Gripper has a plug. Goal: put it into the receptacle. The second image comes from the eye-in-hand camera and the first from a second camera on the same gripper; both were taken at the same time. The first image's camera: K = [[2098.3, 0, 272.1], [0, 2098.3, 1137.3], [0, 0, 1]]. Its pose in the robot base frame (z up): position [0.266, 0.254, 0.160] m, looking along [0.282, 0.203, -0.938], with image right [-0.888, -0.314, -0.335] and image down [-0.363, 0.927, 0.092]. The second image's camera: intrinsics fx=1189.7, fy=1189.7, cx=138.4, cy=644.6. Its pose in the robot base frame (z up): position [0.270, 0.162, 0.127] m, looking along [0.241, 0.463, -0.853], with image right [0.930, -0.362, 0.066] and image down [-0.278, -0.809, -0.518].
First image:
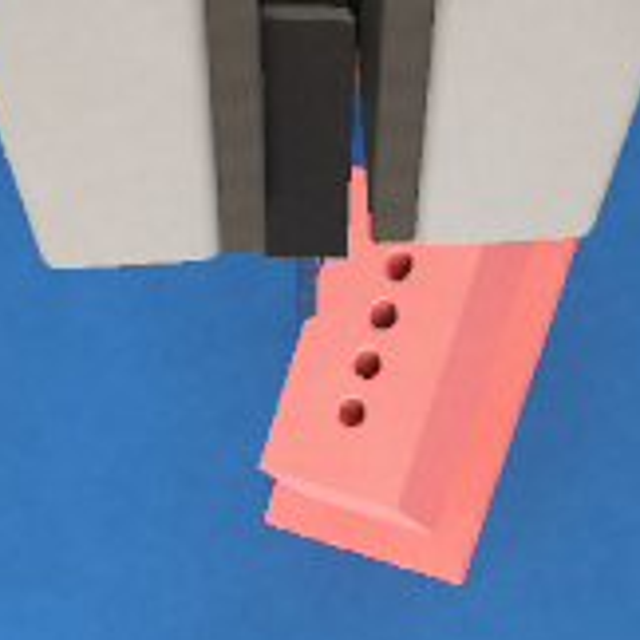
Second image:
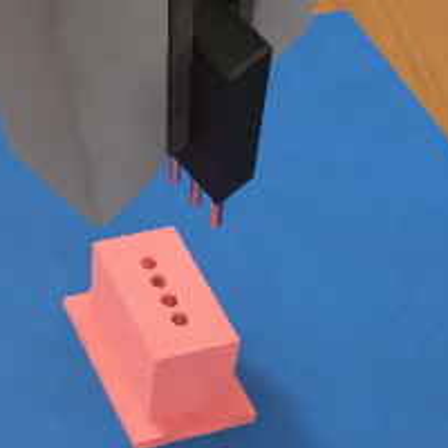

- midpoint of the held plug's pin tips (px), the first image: [310, 232]
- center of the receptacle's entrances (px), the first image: [374, 338]
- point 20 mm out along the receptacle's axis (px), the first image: [240, 215]
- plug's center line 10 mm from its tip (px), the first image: [311, 94]
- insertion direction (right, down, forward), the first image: [0.34, -0.09, 0.94]
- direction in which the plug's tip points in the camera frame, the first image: [0.02, 0.15, 0.99]
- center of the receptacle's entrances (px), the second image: [164, 290]
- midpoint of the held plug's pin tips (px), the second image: [185, 189]
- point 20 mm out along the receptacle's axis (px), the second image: [186, 87]
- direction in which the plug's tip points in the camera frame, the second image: [0.02, 0.15, 0.99]
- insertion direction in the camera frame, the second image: [-0.07, 0.52, 0.85]
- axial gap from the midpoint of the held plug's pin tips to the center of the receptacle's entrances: 12 mm
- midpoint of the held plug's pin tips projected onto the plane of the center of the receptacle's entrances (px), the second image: [171, 303]
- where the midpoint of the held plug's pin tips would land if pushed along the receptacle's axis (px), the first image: [385, 305]
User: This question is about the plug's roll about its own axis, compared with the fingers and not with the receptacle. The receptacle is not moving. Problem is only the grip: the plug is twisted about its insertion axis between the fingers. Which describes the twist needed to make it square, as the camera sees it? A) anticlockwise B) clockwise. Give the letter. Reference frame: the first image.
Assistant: A
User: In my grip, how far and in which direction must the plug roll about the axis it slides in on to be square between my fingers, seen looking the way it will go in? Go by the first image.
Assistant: 6.0° counterclockwise
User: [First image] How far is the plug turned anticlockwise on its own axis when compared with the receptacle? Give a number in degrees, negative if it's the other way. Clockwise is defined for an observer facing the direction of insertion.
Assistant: +19.3
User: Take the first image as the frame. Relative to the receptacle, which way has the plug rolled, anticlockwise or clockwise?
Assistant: anticlockwise
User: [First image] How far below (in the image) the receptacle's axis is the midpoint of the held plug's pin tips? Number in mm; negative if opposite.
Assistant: -2
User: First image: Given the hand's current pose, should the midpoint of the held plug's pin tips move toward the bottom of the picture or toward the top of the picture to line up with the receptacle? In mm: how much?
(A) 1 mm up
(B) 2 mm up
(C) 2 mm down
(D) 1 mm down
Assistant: C
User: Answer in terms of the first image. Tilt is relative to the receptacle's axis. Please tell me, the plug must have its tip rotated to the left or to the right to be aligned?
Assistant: To the right.
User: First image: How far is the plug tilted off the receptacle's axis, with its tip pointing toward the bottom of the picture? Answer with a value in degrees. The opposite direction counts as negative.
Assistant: +14.1
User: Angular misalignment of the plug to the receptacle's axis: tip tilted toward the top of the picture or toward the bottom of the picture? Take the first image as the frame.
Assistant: down
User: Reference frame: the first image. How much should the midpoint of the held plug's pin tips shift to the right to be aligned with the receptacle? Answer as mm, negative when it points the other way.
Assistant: -1
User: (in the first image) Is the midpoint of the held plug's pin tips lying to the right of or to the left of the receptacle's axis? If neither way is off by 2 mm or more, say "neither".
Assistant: neither
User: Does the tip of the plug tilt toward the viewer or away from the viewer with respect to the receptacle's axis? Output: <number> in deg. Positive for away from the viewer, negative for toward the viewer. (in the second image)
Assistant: +23.1
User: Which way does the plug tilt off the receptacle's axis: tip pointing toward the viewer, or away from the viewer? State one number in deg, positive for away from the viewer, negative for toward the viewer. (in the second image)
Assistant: +23.1
